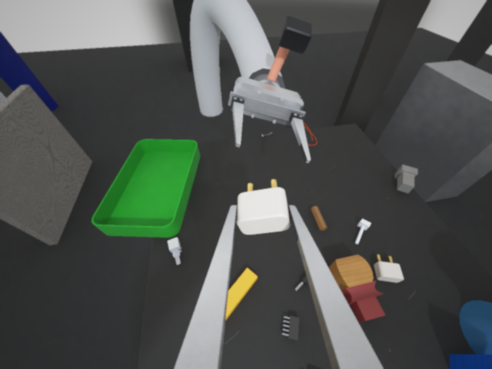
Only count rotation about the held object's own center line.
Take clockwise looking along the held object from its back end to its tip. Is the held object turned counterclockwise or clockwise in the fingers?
counterclockwise
